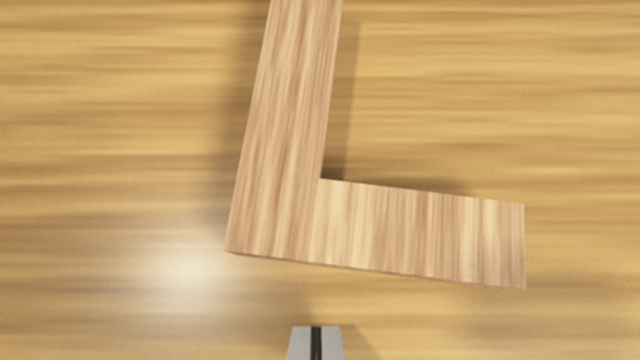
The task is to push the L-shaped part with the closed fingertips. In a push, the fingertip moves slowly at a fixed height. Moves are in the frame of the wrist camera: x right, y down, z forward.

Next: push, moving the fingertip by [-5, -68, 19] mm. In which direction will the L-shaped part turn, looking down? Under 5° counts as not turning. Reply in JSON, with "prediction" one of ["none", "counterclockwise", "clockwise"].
{"prediction": "clockwise"}
